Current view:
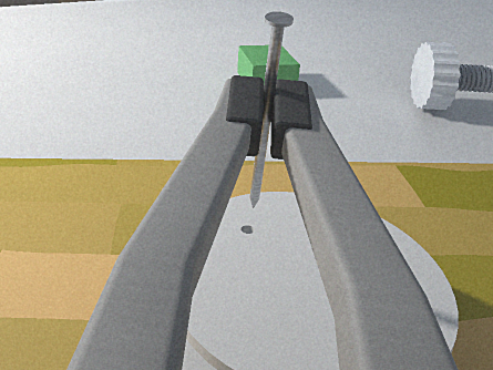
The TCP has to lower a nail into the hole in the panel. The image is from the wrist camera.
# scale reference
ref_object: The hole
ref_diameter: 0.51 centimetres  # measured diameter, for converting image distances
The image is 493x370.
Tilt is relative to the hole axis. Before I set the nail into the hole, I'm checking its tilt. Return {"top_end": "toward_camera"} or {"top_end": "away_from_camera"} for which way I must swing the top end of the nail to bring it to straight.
{"top_end": "away_from_camera"}
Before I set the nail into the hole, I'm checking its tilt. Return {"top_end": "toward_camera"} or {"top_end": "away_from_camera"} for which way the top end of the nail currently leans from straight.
{"top_end": "toward_camera"}
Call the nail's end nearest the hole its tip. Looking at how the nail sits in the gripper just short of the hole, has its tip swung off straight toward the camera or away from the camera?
Its tip has swung 11° away from the camera.
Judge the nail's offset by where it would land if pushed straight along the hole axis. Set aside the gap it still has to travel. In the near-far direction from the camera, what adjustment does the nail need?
Move it farther from the camera.
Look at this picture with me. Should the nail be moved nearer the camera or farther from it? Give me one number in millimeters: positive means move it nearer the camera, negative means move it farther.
-11.5 mm
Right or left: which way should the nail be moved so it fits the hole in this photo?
left
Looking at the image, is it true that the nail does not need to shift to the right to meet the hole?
Yes
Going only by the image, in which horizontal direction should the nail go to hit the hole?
Leftward
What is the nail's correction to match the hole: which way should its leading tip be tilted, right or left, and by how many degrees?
Right, 2 degrees
